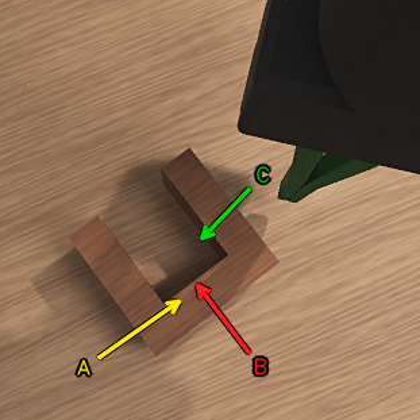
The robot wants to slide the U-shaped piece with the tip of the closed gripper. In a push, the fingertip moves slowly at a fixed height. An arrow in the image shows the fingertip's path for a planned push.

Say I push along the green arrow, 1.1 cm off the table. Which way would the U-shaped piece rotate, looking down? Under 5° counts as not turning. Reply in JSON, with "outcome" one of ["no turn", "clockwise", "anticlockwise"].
{"outcome": "no turn"}
